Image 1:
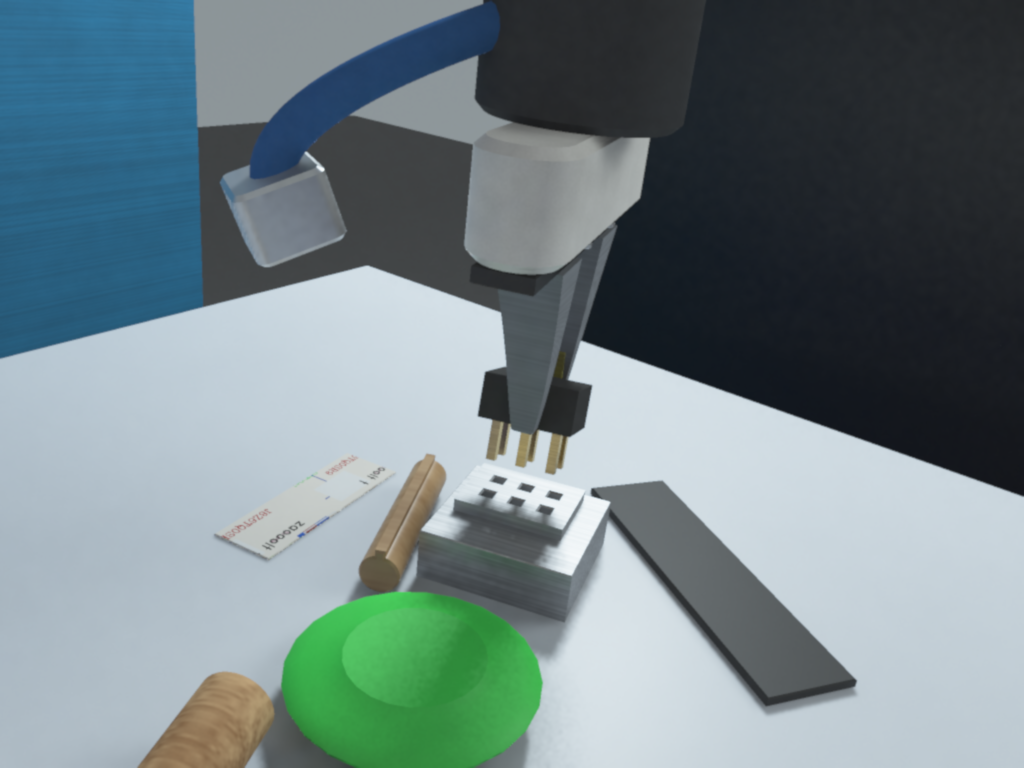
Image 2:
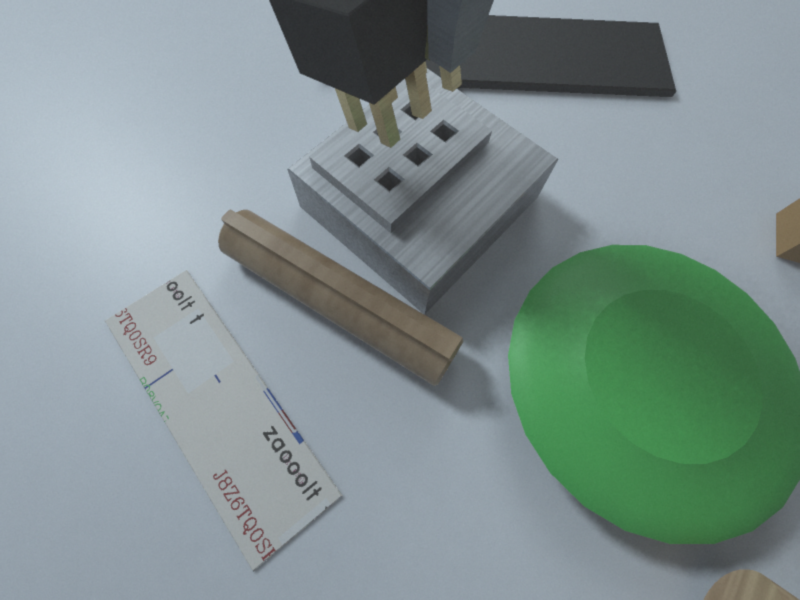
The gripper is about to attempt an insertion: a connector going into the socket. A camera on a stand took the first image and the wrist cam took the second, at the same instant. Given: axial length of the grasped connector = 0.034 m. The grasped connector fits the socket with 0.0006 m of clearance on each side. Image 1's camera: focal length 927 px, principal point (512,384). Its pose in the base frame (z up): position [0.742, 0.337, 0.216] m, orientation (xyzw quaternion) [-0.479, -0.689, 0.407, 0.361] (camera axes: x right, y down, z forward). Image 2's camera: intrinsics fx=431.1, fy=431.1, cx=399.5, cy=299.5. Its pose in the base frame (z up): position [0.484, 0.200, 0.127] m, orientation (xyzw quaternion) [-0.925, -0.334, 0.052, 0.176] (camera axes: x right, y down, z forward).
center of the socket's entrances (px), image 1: (521,494)
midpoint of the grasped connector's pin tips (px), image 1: (524,463)
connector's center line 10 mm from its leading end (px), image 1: (529,438)
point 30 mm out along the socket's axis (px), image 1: (529,427)
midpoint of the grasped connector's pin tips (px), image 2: (405,106)
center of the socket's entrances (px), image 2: (402,143)
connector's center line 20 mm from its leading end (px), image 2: (387,27)
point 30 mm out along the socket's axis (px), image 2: (406,51)
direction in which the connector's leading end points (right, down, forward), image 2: [0.20, 0.50, 0.84]
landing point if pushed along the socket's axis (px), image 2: (403,144)
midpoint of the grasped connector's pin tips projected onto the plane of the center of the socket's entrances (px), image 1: (520,494)
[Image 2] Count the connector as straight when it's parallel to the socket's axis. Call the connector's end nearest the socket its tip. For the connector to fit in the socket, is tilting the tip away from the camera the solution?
Yes
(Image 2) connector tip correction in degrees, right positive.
-13
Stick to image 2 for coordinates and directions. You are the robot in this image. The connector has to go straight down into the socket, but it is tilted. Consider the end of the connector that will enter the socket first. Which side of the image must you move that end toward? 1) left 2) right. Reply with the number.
1
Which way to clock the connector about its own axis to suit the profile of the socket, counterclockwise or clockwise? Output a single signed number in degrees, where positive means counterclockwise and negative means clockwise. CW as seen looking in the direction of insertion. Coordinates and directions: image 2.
-1
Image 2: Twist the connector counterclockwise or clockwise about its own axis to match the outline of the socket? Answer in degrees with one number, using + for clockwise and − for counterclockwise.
1
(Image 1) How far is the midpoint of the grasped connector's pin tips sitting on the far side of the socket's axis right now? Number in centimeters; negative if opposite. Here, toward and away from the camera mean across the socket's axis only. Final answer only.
-0.05
